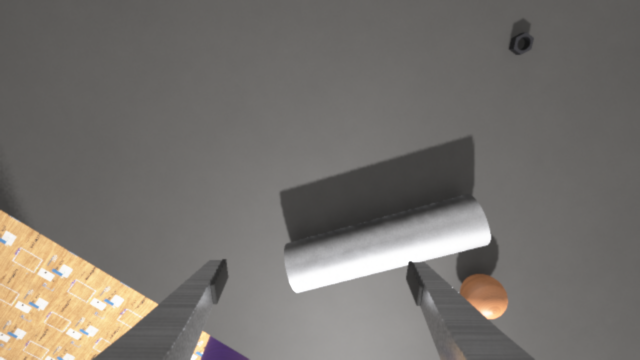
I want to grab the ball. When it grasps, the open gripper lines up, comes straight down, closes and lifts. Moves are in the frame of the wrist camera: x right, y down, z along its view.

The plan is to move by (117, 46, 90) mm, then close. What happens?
It's held firmly, and lifts cleanly.
